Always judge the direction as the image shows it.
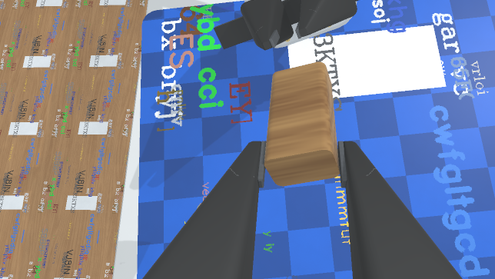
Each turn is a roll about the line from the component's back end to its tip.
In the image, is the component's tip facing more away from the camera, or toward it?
Away
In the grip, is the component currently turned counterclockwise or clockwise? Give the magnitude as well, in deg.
Counterclockwise, 16.5 deg
